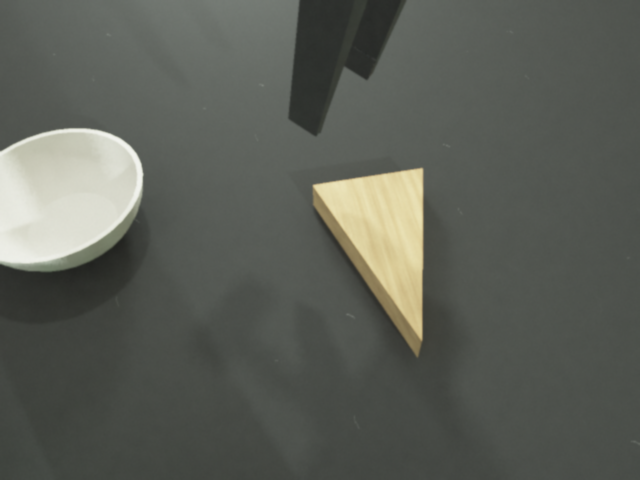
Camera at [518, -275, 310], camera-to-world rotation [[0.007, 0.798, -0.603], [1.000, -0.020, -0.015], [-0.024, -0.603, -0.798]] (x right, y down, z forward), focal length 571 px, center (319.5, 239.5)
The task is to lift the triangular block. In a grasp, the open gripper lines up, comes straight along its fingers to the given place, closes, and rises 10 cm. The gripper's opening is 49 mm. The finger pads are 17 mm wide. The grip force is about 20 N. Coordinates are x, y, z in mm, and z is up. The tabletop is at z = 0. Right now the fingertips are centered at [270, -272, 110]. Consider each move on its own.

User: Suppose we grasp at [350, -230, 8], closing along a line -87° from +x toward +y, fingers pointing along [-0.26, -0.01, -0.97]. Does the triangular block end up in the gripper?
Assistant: Yes

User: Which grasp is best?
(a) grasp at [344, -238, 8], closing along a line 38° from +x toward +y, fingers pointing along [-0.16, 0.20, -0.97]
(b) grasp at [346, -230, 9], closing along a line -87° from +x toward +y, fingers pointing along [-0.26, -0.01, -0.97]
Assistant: (b)

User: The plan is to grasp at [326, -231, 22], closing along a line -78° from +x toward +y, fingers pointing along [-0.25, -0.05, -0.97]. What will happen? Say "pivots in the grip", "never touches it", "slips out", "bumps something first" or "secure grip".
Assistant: slips out

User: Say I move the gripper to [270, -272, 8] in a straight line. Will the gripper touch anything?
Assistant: Yes

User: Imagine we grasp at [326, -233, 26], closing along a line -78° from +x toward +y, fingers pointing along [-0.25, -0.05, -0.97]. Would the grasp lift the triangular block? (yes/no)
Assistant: no

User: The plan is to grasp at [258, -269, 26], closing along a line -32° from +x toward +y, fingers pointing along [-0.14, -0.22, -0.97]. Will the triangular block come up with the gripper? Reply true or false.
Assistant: false

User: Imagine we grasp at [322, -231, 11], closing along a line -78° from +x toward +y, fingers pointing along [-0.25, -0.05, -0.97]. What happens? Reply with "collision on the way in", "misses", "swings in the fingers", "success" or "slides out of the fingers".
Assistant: success

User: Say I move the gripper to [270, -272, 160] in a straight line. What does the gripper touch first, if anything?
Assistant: Nothing
